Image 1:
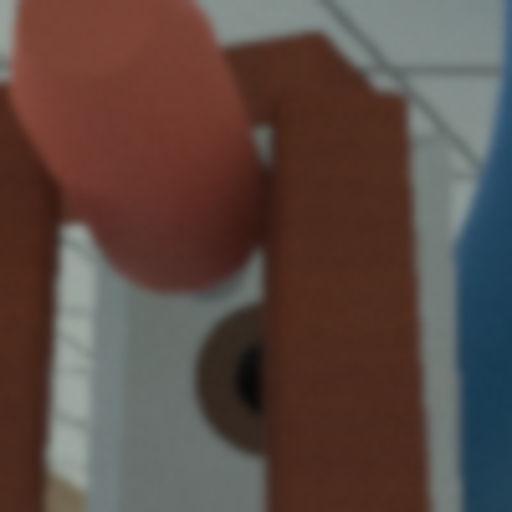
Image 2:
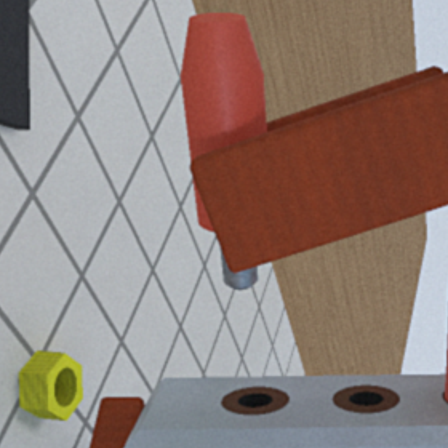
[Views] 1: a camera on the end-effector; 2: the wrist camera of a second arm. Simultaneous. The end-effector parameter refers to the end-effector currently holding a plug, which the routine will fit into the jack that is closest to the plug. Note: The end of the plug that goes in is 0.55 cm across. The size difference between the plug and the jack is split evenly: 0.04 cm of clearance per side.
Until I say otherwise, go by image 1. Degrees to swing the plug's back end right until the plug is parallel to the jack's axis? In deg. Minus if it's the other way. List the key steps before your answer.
Tip at (211, 266)
30 mm back along its center line: (120, 80)
If it were straight, that would be at (226, 79)
The difference has a component of 105.1 px left
At about 18.85 px/mm, that's 105.1 / 18.85 = 5.6 mm
Its back end leans asin(5.6 / 30) = 11° that way, so its tip points right
Final answer: 11
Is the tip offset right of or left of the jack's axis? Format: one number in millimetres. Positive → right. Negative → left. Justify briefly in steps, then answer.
Tip at (211, 266), jack at (277, 378)
Gap along the axis ≈ 22.8 mm
Pushed straight in, it lands at (202, 370)
Its miss has a component of 75.1 px left
Scale that way ≈ 13.84 px/mm
Offset = 75.1 / 13.84 = 5.4 mm
Final answer: -5.4
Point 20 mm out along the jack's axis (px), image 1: (292, 289)
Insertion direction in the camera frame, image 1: [-0.05, 0.41, 0.91]
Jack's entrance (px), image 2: (255, 400)
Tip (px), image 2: (241, 284)
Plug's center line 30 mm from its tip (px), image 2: (223, 87)
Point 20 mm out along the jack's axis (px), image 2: (248, 291)
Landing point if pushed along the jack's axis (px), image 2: (249, 413)
